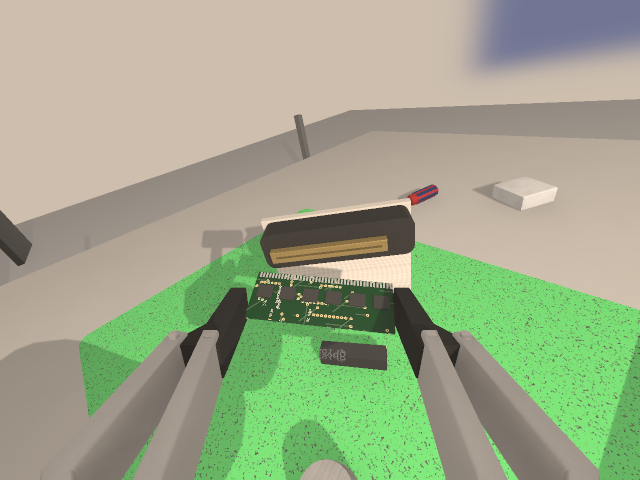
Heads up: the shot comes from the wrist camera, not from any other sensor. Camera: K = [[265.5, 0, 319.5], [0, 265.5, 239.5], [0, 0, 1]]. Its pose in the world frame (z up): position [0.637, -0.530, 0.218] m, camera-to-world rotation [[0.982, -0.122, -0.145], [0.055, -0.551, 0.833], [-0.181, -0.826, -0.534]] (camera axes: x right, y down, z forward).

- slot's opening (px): x=327, y=252
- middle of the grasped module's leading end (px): x=324, y=277
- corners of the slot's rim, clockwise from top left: x=278, y=257, x=379, y=245, x=379, y=247, x=278, y=259
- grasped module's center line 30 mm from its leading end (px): x=317, y=322
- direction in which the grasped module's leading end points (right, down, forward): [0.13, -0.75, 0.65]
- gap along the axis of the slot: 0.0435 m
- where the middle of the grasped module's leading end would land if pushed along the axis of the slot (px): x=326, y=240
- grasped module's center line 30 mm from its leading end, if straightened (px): x=321, y=314
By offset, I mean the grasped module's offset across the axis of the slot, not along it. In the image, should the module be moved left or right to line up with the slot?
Right
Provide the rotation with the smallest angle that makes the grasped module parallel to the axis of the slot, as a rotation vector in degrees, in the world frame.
[-14, 0, 7]
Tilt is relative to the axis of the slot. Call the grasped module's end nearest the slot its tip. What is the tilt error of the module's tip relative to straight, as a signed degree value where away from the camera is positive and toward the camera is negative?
-15°
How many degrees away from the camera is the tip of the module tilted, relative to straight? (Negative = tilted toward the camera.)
-15°
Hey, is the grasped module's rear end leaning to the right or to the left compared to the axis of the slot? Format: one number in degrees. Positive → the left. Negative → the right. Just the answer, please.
+4
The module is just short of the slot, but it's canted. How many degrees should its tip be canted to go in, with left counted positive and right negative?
+4°
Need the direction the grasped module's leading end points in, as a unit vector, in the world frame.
[0.12, 0.96, 0.24]
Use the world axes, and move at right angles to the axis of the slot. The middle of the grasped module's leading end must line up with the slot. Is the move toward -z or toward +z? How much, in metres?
-z, 0.0117 m
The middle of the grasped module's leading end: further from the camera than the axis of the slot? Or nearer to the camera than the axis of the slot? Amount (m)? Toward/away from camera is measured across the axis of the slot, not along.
nearer, 0.0117 m
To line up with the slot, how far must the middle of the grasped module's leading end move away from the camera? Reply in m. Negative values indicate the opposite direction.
+0.0117
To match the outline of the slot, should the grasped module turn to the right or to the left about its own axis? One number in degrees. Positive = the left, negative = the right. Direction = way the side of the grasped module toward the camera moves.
+10
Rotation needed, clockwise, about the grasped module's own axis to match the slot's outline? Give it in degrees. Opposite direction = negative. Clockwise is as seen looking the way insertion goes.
-10
